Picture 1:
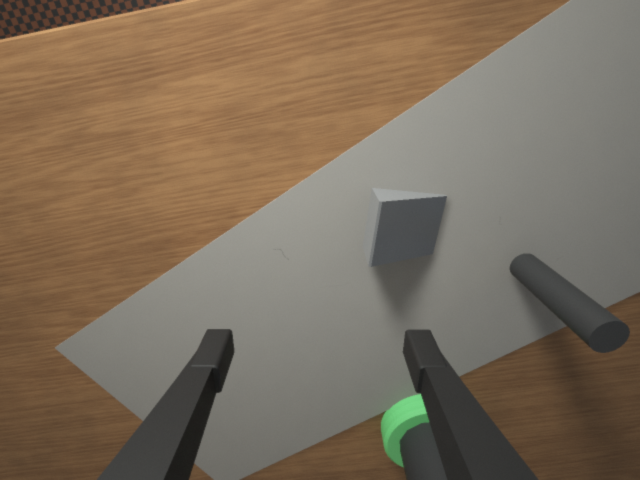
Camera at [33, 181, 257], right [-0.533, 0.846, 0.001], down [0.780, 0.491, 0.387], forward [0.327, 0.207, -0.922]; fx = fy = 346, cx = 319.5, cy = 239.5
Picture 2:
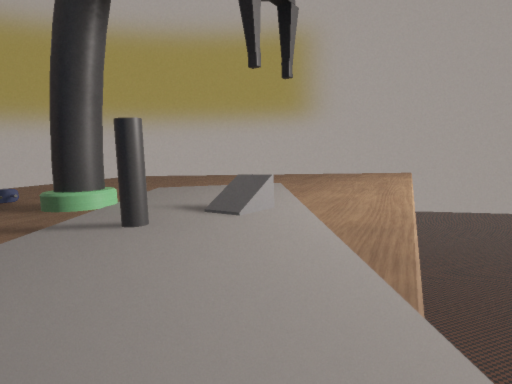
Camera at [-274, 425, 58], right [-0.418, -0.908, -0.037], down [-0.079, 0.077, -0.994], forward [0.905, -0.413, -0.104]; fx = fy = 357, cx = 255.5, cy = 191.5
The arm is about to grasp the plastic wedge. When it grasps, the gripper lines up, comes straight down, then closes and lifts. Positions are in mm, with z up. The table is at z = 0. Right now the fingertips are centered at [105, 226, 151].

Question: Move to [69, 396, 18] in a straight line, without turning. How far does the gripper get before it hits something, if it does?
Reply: About 154 mm
